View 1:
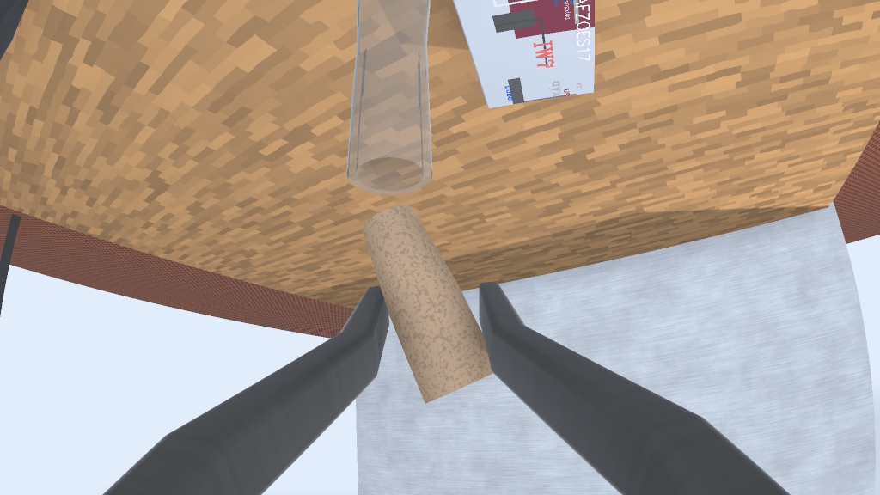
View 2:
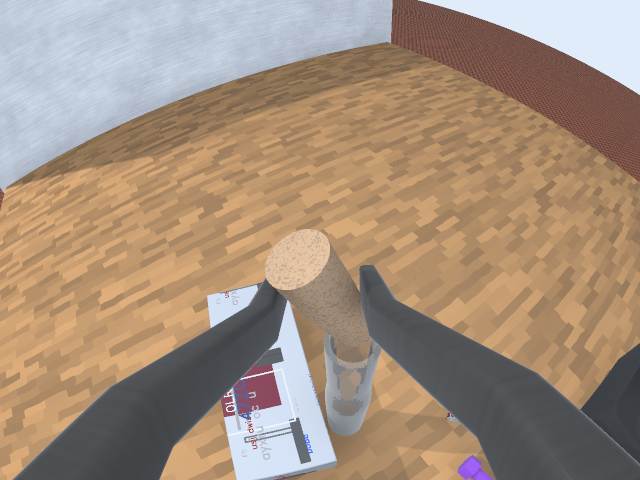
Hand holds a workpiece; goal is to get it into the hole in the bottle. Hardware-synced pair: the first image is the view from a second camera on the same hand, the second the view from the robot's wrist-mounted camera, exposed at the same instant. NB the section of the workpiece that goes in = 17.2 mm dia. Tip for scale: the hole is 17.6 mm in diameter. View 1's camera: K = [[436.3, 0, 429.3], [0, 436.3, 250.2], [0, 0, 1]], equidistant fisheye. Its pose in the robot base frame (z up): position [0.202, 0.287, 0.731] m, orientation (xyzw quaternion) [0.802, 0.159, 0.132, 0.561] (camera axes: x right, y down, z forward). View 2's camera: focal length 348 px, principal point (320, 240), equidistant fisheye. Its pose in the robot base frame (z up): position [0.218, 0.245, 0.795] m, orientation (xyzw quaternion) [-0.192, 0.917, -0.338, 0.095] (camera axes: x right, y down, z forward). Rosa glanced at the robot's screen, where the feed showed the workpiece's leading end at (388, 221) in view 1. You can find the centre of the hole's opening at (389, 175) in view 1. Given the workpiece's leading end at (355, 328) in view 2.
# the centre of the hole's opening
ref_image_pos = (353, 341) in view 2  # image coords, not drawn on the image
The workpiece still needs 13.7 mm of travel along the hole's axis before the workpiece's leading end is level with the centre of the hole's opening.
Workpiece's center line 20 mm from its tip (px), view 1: (421, 293)
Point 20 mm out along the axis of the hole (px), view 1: (389, 247)
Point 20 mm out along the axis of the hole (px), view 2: (355, 316)
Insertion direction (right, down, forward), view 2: [0.04, 0.66, 0.75]
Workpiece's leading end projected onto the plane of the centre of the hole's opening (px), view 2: (353, 344)
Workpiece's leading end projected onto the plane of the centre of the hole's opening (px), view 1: (389, 172)
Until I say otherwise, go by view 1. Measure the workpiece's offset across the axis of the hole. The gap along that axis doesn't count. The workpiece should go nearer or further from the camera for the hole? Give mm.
Further, 1.4 mm.
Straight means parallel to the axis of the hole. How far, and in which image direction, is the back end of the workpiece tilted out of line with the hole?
22° to the right
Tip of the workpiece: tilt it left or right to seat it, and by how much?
Right by 22°
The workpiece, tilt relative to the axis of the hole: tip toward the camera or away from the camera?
Away
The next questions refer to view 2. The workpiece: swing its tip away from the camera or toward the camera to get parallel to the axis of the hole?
Toward
